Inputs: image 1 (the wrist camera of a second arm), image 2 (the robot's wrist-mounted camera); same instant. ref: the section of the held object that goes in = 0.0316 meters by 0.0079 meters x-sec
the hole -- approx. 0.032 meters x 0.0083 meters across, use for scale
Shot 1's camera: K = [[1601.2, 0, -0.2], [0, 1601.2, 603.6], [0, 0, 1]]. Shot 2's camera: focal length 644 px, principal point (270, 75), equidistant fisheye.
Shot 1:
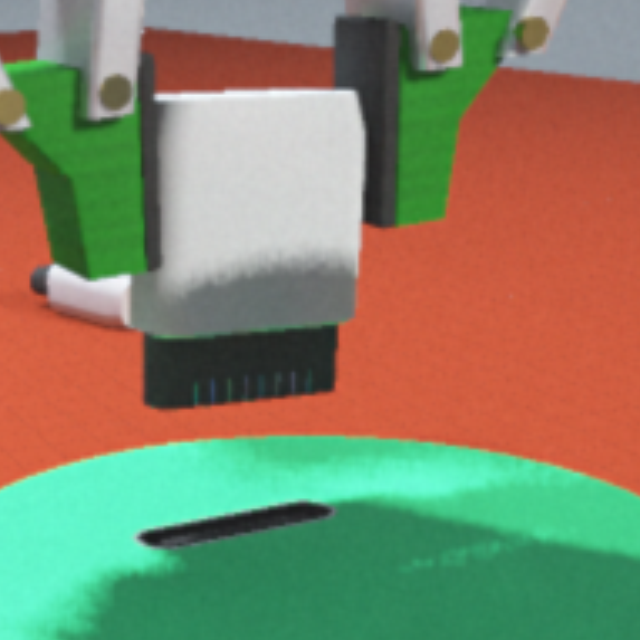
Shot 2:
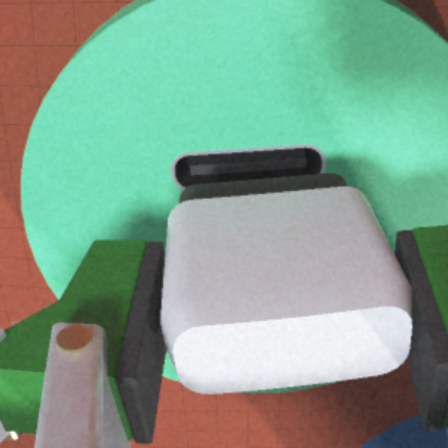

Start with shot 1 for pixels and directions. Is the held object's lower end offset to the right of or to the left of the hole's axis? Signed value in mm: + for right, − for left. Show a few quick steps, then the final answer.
Leading end at (239, 396), hole at (235, 524)
Gap along the axis ≈ 18.8 mm
Pushed straight in, it lands at (239, 513)
Its miss has a component of 3.1 px right
Scale that way ≈ 6.53 px/mm
Offset = 3.1 / 6.53 = 0.5 mm
So: +0.5
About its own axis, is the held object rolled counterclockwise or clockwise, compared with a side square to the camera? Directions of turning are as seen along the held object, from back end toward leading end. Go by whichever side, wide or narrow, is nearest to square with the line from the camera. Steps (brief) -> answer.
Across its leading end, its midline runs from (146, 406) to (329, 387)
Square to the camera, that would run from (135, 395) to (345, 398)
So it's rolled about 29° counterclockwise
So: counterclockwise
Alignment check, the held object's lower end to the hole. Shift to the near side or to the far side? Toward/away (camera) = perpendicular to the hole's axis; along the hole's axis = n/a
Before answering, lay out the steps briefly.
Shot 1: leading end at (239, 396), hole at (235, 524)
Shot 2: leading end at (263, 196), hole at (248, 168)
Let g be the gap along the axis, d the offset away from shot 1's camera, and s the offset to the right in shot 1
s ≈ 0.5 mm
In shot 1 it looks 19.3 mm out along the axis: 0.94 g + 0.35 d = 19.3
In shot 2 it looks 5.5 mm out along the axis: 0.47 g - 0.78 d + 0.41 s = 5.5
Solving: g = 18.8 mm, d = 4.6 mm
So: near side
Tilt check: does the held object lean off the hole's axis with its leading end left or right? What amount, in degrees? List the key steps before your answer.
Leading end at (239, 396)
30 mm back along its center line: (246, 193)
If it were straight, that would be at (241, 195)
The difference has a component of 5.2 px right
At about 7.0 px/mm, that's 5.2 / 7.0 = 0.7 mm
Its back end leans asin(0.7 / 30) = 1° that way, so its leading end points left
So: 1° left
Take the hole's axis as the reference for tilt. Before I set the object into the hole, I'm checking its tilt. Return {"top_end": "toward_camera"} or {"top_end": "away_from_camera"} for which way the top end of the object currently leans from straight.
{"top_end": "away_from_camera"}
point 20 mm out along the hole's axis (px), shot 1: (236, 397)
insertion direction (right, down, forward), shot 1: [0.05, 0.92, 0.39]
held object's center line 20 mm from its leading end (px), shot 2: (275, 255)
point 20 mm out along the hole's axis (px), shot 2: (250, 218)
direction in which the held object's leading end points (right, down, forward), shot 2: [-0.10, -0.30, 0.95]
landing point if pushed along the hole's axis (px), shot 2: (259, 152)
